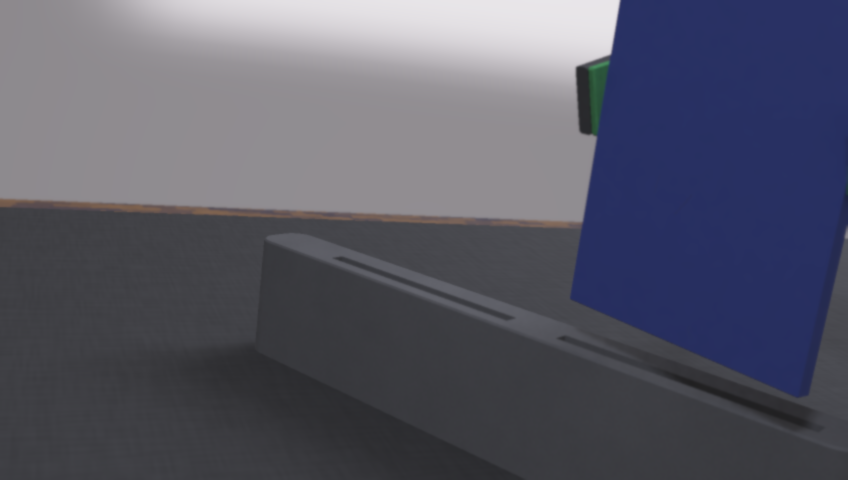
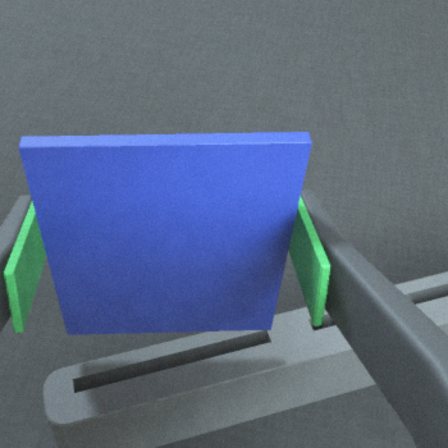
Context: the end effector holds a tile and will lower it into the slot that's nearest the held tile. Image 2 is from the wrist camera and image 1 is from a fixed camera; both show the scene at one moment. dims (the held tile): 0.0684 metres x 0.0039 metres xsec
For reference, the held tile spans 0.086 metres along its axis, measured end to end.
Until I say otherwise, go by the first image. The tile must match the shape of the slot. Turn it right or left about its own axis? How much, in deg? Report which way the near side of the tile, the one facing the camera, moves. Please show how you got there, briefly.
Across its lower end, its midline runs from [574, 298] to [803, 397]
Matched to the slot, that would run from [555, 302] to [820, 390]
So it's rolled about 14° left
So: 14° right
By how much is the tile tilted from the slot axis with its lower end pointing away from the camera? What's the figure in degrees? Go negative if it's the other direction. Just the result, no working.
0
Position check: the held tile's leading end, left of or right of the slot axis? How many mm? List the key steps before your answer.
Lower end at [675, 342], slot at [679, 379]
Gap along the axis ≈ 10.7 mm
Pushed straight in, it lands at [667, 384]
Its miss has a component of 10.5 px left
Scale that way ≈ 4.3 px/mm
Offset = 10.5 / 4.3 = 2.4 mm
So: 2.4 mm left
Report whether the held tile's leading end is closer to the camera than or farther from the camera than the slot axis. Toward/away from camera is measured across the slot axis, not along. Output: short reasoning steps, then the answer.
The first image: lower end at [675, 342], slot at [679, 379]
The second image: lower end at [169, 327], slot at [174, 360]
Let g be the gap along the axis, d the offset away from the first image's camera, and s the offset to the right in the first image
s ≈ -2.4 mm
In the first image it looks 8.3 mm out along the axis: 0.95 g + 0.32 d = 8.3
In the second image it looks 10.3 mm out along the axis: 0.45 g - 0.71 d - 0.55 s = 10.3
Solving: g = 10.7 mm, d = -5.9 mm
So: Closer
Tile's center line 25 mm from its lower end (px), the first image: [695, 240]
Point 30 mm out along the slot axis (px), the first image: [702, 260]
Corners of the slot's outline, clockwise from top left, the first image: [555, 338], [565, 335], [825, 427], [818, 432]
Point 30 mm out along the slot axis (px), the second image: [174, 313]
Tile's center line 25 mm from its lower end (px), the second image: [168, 285]
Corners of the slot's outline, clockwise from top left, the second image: [72, 379], [266, 329], [271, 341], [74, 393]
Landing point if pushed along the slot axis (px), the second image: [169, 343]
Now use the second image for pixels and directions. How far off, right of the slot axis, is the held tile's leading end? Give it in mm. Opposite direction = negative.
-1.6
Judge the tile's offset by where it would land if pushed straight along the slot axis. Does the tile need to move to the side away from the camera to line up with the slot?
No
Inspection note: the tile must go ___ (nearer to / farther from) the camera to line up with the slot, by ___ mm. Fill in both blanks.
Nearer to, 6.2 mm
